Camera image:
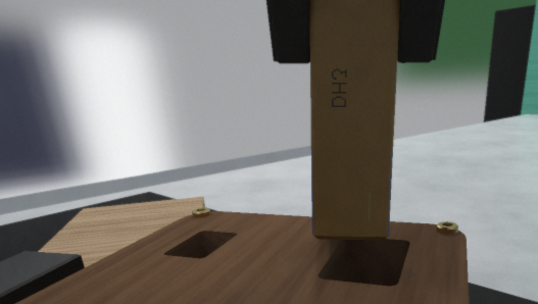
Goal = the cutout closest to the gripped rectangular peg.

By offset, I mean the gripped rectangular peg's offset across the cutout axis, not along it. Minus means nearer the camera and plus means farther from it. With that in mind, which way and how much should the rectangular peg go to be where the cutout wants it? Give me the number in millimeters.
-8.9 mm
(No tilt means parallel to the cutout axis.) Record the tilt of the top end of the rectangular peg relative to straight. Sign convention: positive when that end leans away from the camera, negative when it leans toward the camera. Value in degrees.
5.7°
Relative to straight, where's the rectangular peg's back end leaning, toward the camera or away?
It's leaning away from the camera.
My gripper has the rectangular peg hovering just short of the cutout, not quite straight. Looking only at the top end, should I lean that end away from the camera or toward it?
Toward the camera.
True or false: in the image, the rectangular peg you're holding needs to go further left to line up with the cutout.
False
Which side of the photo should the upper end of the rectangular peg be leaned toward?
The left.
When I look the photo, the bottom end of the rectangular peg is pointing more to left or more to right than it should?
left
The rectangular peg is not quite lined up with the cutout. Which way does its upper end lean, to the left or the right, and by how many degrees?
To the right, 1.9°
